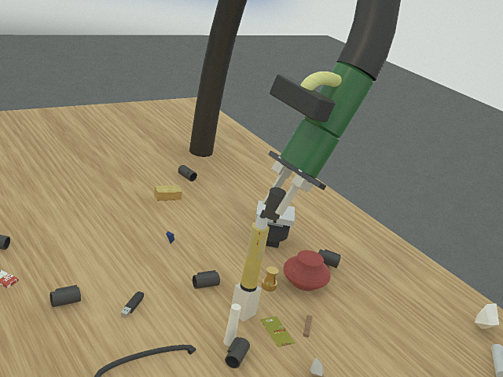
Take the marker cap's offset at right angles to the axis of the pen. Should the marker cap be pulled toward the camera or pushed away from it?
pushed
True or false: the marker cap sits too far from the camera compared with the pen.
False
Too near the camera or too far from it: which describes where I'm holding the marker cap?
Too near the camera.
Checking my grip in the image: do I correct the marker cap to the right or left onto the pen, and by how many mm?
Left, 9.9 mm
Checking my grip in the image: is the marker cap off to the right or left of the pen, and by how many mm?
Right, 9.9 mm
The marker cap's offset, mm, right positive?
9.9 mm
